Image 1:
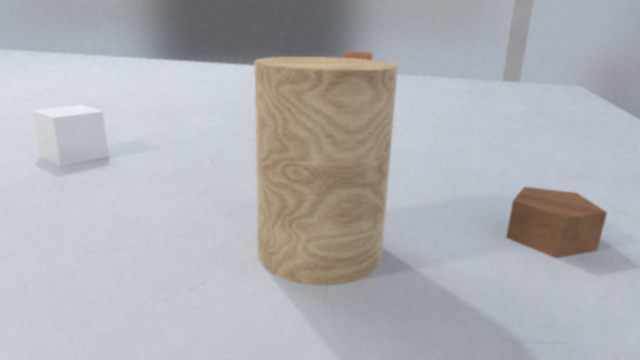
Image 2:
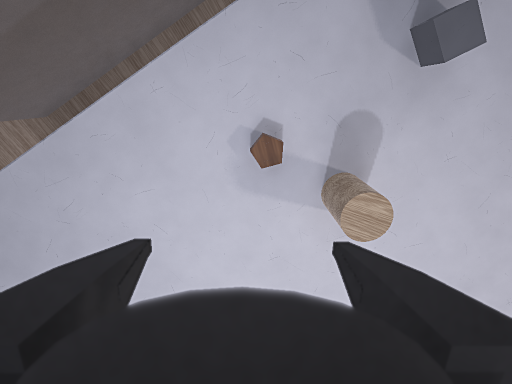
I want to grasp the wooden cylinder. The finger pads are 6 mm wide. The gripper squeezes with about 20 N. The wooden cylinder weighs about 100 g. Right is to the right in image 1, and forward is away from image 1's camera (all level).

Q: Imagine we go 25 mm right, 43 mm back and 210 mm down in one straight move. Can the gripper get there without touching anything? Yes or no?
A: Yes
